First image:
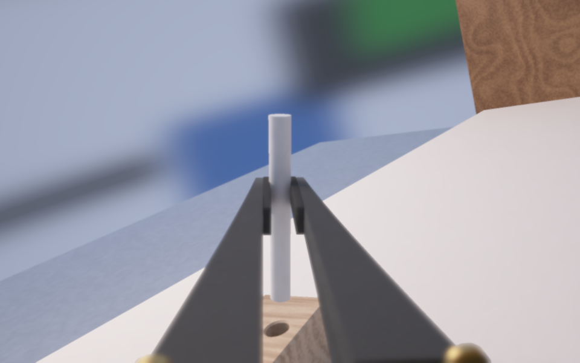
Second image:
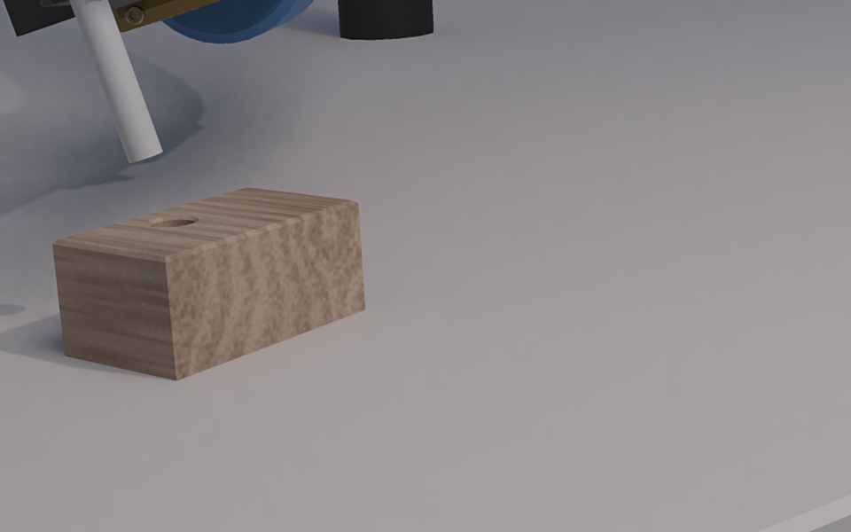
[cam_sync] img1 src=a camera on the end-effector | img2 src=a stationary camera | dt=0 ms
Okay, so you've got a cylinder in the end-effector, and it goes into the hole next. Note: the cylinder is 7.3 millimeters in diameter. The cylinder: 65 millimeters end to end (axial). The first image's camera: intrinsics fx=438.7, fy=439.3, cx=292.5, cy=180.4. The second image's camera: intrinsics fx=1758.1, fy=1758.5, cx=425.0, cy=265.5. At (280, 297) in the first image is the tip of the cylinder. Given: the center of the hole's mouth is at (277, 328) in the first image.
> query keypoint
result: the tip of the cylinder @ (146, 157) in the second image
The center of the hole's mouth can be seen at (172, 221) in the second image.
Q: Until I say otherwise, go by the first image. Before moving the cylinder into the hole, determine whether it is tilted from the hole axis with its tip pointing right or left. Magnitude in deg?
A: left, 15.1°
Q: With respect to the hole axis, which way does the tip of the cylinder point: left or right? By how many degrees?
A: left, 15.1°
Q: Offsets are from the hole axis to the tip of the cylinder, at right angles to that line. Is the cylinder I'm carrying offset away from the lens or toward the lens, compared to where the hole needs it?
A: It's offset toward the lens.
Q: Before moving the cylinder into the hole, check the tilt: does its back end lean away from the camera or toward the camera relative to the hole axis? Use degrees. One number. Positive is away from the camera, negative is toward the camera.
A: -4.9
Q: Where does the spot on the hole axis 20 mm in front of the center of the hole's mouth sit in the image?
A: (262, 280)
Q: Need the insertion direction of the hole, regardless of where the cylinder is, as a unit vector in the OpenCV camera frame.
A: [0.27, 0.94, 0.21]
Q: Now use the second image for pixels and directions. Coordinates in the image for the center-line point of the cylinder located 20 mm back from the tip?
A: (112, 65)
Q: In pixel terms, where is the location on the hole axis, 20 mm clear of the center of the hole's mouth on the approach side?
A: (163, 126)
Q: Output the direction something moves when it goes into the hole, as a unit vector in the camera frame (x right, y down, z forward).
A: [0.05, 0.97, 0.25]
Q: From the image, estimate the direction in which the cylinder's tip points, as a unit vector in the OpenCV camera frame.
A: [0.32, 0.93, 0.17]
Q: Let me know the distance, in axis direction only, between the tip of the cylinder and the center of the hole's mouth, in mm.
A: 13.2 mm
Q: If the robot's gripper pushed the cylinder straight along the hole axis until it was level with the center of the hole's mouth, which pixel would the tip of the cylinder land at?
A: (151, 219)
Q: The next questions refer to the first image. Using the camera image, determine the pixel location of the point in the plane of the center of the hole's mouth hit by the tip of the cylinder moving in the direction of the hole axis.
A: (290, 328)
